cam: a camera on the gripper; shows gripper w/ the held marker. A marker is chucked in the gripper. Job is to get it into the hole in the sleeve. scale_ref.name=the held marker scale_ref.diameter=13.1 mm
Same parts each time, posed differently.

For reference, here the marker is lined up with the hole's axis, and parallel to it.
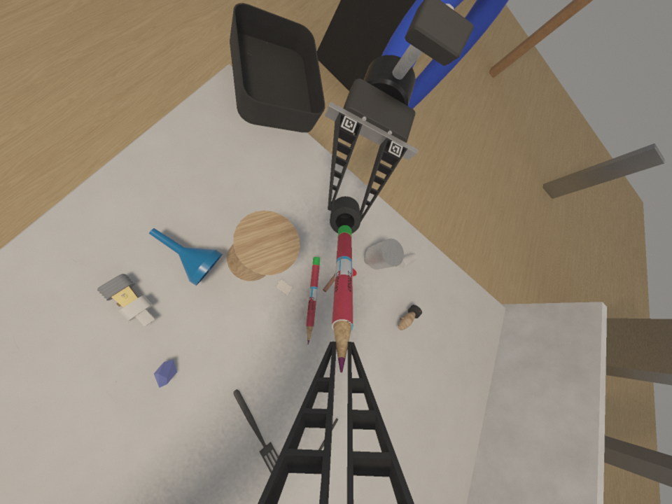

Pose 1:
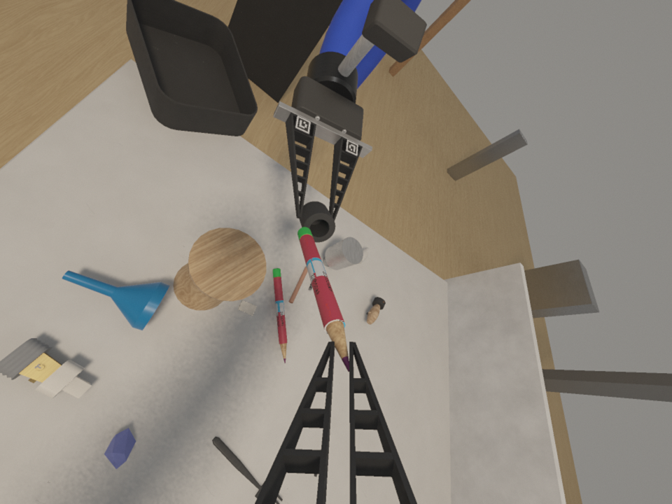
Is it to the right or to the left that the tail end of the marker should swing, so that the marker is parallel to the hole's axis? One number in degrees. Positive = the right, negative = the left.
0

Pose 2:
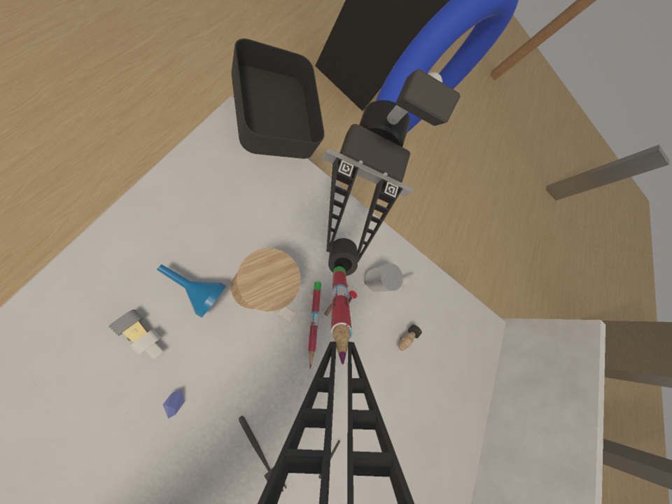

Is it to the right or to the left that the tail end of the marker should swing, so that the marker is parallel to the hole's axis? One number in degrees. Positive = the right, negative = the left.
-2

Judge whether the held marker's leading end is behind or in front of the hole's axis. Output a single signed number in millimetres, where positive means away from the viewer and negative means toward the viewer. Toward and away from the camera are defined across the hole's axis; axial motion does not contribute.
+0.4

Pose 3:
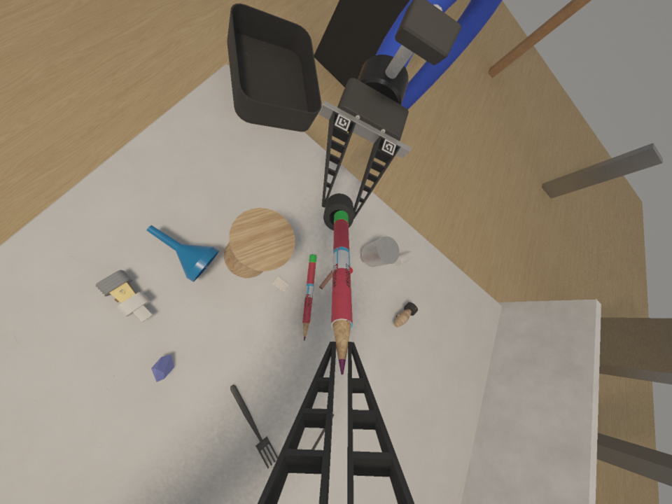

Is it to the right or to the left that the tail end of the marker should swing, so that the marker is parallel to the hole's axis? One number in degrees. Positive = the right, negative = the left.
-2

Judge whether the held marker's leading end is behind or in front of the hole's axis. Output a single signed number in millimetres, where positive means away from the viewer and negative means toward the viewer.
-15.8

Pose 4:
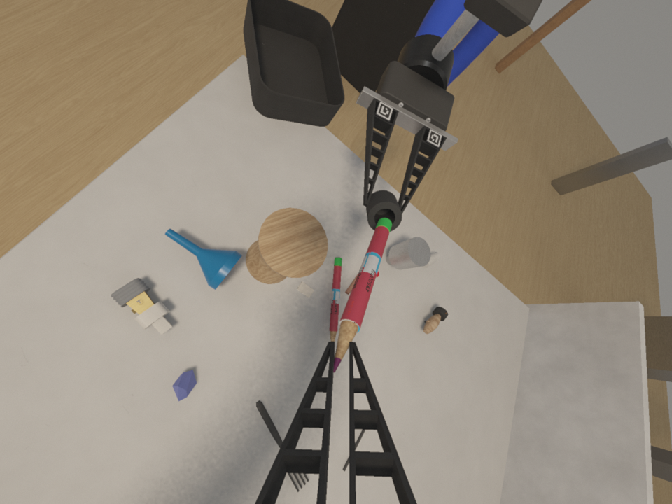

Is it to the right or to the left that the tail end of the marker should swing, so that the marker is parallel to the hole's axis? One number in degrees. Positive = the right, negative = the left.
+17

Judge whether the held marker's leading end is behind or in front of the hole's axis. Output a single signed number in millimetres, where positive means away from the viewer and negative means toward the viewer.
+3.2
